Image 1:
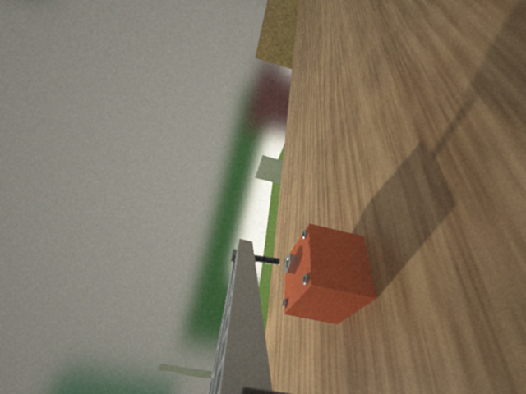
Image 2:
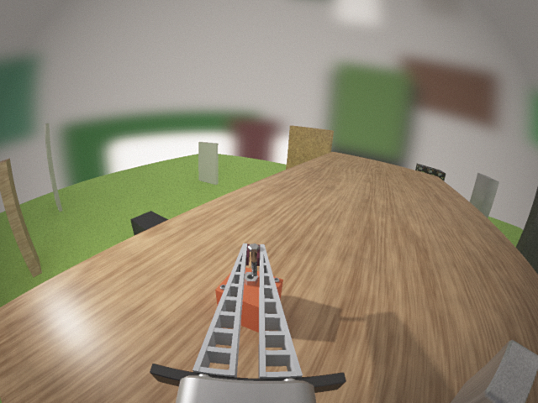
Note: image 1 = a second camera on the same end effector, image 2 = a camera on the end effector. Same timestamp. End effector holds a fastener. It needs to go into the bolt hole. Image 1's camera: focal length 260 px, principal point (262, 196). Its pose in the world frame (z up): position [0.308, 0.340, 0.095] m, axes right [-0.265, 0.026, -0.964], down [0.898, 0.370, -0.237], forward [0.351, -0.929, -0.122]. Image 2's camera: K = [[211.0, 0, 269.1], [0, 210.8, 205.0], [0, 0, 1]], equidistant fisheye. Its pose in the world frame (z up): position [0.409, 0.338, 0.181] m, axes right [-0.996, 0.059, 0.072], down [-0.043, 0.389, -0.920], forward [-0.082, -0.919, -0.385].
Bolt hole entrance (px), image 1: (287, 263)
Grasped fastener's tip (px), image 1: (279, 261)
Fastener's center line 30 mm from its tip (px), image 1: (234, 255)
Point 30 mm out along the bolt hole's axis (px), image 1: (245, 254)
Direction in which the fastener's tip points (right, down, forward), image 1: [0.98, 0.17, 0.13]
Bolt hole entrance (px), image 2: (250, 276)
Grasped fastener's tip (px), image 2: (254, 274)
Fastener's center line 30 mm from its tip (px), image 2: (253, 248)
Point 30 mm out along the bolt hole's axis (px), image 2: (251, 250)
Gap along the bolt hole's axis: 7 mm
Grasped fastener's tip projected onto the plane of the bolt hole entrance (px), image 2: (254, 280)
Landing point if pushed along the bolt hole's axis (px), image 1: (289, 264)
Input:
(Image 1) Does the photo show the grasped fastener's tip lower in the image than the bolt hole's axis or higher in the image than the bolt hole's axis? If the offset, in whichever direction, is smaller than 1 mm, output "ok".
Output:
ok
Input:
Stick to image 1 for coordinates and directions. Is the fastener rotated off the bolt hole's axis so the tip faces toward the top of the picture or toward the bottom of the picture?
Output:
Up
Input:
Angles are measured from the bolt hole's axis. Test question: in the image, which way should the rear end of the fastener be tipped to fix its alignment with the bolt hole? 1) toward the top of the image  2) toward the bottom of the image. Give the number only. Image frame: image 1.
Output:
1
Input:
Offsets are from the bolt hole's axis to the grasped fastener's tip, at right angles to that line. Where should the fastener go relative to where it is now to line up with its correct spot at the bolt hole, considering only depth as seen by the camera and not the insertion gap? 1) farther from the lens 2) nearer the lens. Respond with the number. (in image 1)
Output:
1
